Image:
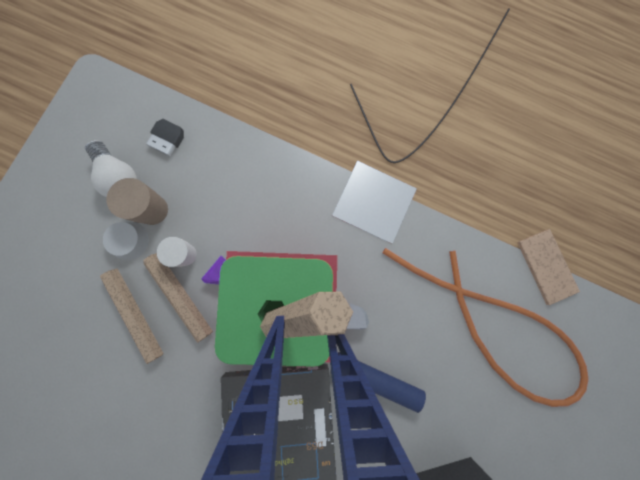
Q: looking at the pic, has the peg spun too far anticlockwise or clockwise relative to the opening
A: anticlockwise
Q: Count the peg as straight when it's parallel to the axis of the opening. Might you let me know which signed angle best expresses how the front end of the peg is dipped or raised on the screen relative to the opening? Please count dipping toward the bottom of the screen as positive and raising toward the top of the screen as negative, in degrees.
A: +10°
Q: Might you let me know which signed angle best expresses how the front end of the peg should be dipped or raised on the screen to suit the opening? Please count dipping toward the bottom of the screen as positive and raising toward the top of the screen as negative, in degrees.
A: -10°
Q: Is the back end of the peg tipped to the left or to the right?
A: right
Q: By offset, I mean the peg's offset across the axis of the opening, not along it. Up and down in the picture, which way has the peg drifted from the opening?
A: Down
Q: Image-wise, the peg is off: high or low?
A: Low
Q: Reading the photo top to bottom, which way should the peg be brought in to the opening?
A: Toward the top
